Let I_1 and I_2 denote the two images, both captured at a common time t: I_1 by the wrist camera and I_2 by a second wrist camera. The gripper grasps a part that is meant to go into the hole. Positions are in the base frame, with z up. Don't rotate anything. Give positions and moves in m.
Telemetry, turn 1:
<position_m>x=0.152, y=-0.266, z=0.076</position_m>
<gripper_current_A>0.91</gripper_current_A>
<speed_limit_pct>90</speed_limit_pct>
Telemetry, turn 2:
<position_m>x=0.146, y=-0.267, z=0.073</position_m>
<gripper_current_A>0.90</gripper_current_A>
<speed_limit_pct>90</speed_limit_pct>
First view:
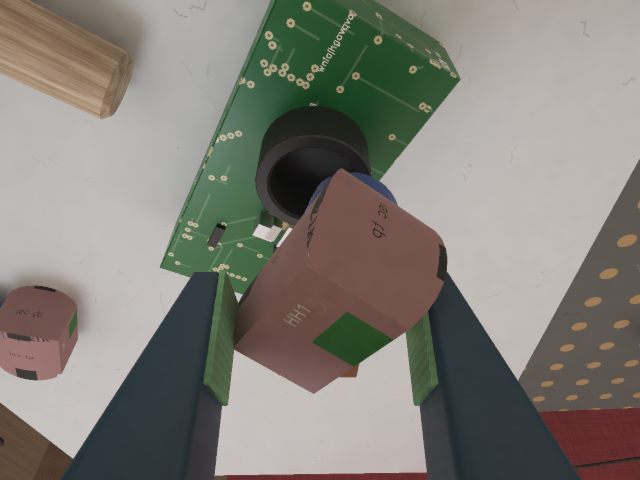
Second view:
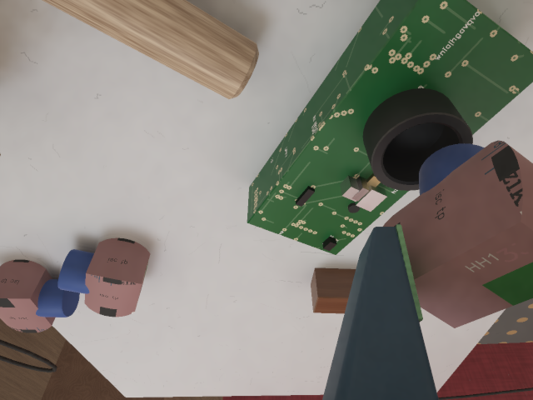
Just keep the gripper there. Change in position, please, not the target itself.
x=0.000, y=0.000, z=0.000

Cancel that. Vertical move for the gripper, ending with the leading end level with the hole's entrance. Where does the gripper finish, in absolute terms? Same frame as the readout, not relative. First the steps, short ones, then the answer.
Now at x=0.146, y=-0.267, z=0.073
Move by x=0.000, y=0.000, z=-0.005
x: 0.146 + 0.000 = 0.146
y: -0.267 + 0.000 = -0.267
z: 0.073 - 0.005 = 0.068
Final answer: x=0.146, y=-0.267, z=0.068

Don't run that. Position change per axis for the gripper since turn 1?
x=-0.006, y=-0.001, z=-0.003
